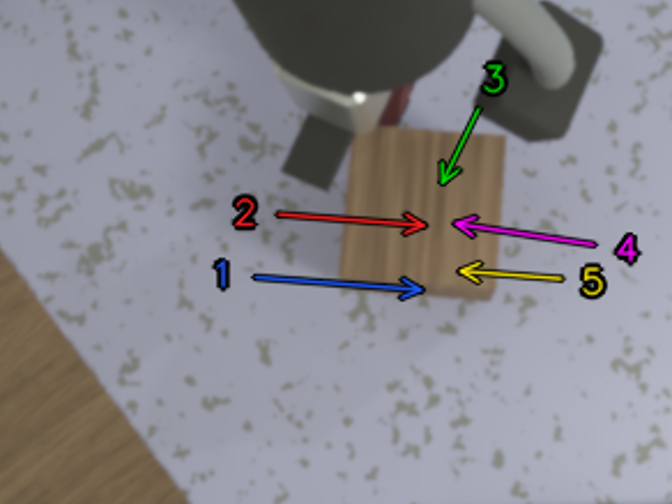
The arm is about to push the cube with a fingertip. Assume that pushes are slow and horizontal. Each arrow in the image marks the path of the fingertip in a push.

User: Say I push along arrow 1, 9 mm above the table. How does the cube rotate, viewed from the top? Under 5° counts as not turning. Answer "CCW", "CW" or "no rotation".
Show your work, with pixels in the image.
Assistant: The push goes from (254, 277) to (420, 289).
In the image, it goes mostly right.
The center of mass is at (426, 219). Projected to the push's height, it's at (428, 228).
The push's line passes below the center of mass.
Pushing right, below the center of mass, turns it counterclockwise.
Answer: CCW
